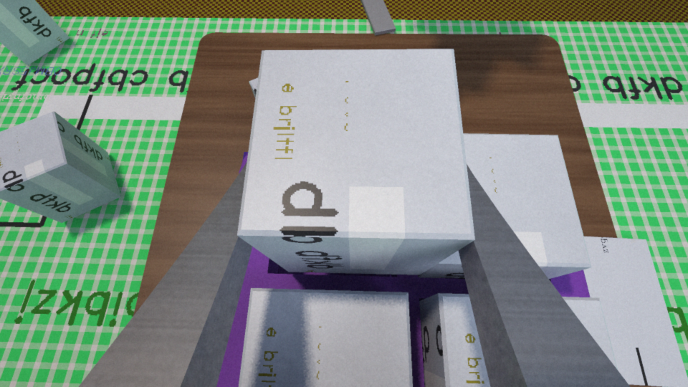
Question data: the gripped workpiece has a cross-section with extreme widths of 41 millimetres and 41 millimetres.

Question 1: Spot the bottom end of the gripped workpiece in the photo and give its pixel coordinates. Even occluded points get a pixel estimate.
[354, 211]
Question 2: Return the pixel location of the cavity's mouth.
[334, 213]
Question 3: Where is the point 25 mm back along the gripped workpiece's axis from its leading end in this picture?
[354, 183]
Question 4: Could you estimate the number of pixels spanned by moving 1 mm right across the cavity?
2.9
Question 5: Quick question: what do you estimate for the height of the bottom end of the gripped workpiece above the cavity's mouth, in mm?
3.8
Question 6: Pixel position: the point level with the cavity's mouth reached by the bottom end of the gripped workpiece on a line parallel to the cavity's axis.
[354, 215]
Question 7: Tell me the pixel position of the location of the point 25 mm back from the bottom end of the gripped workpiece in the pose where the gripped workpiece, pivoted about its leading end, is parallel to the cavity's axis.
[357, 179]
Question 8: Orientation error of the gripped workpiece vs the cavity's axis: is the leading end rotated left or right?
Right
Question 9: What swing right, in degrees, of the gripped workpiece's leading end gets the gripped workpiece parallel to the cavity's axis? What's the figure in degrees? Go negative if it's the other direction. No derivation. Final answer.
-2
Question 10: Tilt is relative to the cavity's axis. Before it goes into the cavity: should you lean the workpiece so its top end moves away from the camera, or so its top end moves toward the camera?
away
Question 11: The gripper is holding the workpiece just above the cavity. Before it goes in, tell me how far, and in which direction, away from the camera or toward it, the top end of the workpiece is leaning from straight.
2 degrees, toward the camera
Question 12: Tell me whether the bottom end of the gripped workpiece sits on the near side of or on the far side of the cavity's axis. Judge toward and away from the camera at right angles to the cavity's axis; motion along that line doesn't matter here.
Near side
